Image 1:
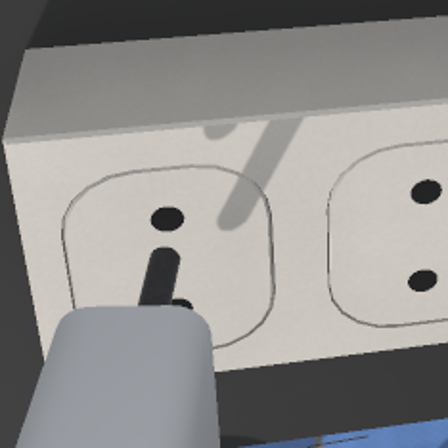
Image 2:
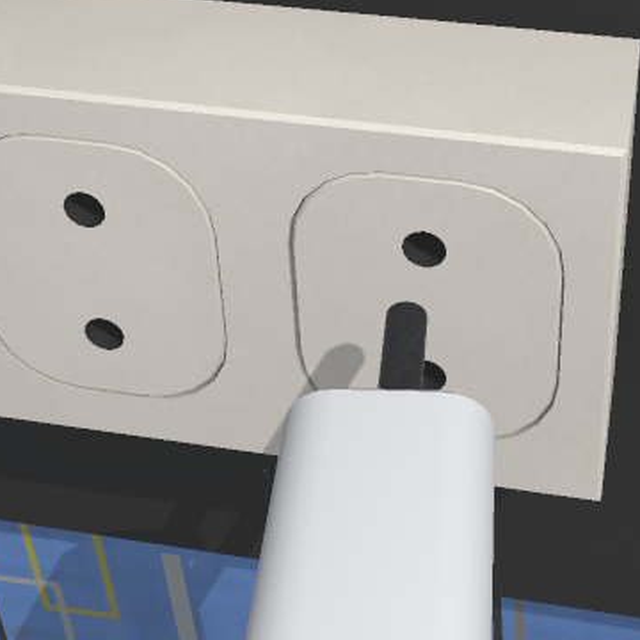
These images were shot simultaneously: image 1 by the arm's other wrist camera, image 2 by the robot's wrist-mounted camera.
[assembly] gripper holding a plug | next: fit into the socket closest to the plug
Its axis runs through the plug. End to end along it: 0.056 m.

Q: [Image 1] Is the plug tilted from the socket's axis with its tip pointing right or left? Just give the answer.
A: right

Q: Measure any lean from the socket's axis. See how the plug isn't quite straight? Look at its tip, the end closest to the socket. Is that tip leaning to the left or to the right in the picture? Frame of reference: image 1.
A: Right

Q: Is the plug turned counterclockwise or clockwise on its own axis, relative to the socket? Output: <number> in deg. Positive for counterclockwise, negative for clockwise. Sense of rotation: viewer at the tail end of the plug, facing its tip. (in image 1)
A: 0

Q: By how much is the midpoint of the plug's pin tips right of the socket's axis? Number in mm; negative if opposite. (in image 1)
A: 0

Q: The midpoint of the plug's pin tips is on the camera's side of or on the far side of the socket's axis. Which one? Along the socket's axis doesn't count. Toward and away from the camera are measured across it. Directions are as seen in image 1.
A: camera's side

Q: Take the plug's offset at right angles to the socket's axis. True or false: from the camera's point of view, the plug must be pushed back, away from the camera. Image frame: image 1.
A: True

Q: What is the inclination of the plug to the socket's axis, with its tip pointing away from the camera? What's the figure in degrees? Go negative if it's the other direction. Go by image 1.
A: 2

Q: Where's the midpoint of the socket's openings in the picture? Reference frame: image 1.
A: (172, 265)

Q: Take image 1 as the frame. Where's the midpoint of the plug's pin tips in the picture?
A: (170, 306)

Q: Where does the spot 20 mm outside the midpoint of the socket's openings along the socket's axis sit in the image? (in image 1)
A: (169, 373)

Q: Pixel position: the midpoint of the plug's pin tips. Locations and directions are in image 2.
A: (408, 376)

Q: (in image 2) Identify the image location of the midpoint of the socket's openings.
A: (424, 314)

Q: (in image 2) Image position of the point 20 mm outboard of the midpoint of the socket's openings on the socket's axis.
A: (386, 447)

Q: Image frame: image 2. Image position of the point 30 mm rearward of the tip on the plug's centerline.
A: (386, 629)

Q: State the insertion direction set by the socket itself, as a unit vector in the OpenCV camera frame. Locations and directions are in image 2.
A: [0.17, -0.48, 0.86]

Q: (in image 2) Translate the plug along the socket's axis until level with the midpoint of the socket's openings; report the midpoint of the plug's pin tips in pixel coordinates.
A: (424, 320)

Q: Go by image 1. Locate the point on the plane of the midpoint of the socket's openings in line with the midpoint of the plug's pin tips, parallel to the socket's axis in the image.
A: (171, 261)
